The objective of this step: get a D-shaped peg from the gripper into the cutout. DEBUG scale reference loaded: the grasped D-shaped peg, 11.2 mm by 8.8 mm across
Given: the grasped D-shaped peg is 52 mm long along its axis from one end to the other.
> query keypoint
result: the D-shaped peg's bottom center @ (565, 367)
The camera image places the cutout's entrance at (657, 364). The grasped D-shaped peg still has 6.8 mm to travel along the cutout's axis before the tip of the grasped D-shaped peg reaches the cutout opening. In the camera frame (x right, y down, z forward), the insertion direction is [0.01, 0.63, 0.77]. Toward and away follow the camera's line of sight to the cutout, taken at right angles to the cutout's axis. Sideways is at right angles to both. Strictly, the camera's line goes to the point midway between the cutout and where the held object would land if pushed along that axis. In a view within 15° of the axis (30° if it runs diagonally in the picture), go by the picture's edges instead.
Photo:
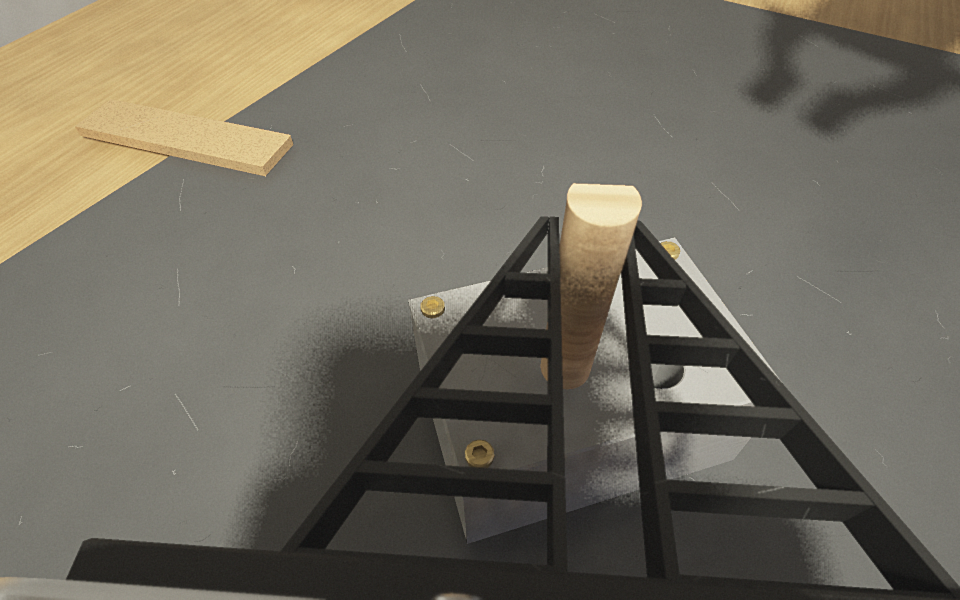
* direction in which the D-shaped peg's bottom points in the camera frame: [0.01, 0.58, 0.81]
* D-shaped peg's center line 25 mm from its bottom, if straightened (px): (579, 296)
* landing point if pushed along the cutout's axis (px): (562, 382)
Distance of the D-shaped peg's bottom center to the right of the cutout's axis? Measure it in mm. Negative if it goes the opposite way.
-19.7
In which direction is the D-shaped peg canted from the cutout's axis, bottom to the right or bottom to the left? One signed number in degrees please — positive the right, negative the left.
-1.5
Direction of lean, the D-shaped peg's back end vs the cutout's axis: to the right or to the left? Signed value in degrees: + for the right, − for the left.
1.5
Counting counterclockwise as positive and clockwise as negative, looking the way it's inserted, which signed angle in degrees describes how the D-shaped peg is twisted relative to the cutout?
-20.6°
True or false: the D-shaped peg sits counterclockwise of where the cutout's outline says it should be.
False.
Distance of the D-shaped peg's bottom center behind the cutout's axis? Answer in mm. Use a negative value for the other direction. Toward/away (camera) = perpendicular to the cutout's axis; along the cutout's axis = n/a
-13.3
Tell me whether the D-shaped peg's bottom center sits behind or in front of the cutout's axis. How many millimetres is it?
13.3 mm in front
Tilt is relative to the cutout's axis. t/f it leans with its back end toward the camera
true
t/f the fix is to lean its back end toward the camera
false
